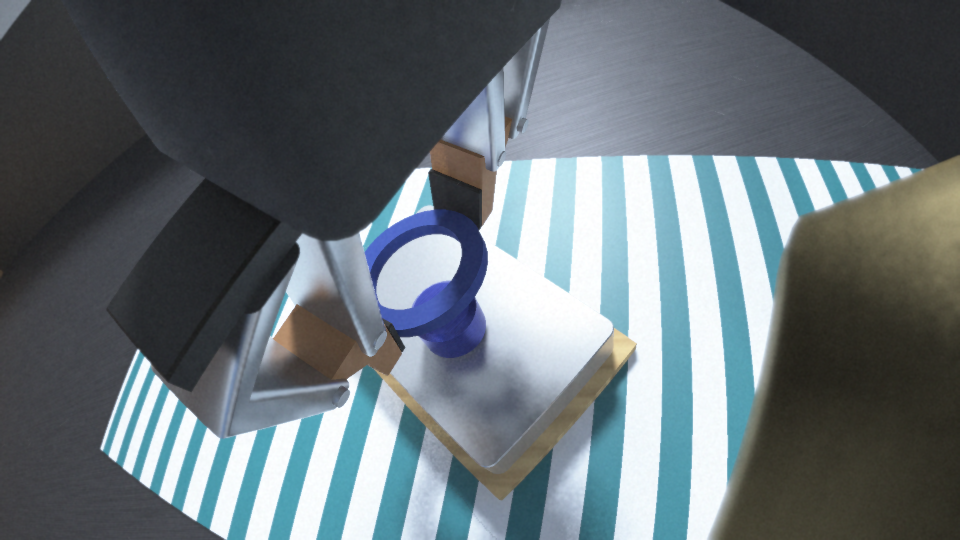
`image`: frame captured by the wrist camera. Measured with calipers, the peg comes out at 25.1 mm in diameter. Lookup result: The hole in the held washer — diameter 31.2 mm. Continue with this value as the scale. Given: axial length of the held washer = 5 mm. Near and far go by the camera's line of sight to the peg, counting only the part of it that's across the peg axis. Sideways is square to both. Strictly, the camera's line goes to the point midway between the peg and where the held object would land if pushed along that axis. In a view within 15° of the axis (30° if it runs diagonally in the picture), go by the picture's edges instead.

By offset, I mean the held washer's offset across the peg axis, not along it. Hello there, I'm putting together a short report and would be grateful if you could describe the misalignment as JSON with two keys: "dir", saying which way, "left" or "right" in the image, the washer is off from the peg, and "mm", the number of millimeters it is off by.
{"dir": "right", "mm": 1}

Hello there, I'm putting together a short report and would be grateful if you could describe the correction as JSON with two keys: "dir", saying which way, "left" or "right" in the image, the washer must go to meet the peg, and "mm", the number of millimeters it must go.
{"dir": "left", "mm": 1}

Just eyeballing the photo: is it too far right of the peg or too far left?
It's too far right.

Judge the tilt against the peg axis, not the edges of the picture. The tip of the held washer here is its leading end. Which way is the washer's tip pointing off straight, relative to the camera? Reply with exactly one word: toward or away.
toward

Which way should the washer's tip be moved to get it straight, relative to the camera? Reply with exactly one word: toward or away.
away

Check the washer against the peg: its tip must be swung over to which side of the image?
Left

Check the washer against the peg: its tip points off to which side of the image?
Right

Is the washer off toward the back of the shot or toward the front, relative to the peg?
Toward the front
